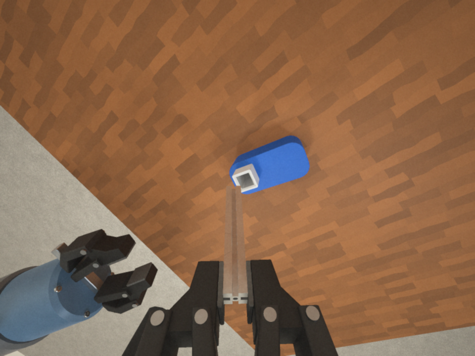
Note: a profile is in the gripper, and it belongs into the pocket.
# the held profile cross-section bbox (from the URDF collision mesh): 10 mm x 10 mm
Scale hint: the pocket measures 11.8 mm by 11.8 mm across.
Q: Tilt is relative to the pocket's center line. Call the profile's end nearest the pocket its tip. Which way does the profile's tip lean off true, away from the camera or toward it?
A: Toward
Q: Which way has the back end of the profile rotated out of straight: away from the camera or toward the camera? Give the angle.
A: Away from the camera, 7°
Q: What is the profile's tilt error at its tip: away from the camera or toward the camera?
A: The tip is off by 7° toward the camera.
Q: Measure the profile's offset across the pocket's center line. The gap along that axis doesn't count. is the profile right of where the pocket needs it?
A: no
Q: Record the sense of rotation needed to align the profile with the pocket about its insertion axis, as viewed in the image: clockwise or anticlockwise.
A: anticlockwise
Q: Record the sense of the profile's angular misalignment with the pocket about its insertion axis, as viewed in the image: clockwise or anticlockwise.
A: clockwise
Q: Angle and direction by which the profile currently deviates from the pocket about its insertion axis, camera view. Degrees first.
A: 26° clockwise
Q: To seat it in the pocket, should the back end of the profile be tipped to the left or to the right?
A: left
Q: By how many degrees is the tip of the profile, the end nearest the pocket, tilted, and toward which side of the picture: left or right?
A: 15° to the left
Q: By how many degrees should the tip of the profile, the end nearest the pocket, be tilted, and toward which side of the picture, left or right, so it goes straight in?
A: 15° to the right
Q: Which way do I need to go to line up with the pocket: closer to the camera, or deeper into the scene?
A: Deeper into the scene.
